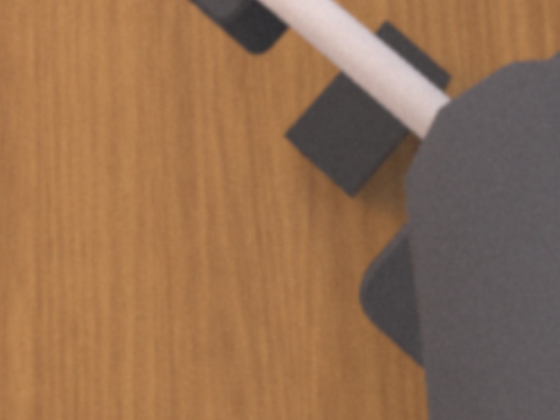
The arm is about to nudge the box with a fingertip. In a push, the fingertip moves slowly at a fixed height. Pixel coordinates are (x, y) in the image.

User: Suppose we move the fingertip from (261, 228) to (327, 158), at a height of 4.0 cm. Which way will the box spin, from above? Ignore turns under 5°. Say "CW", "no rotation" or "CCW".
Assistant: no rotation
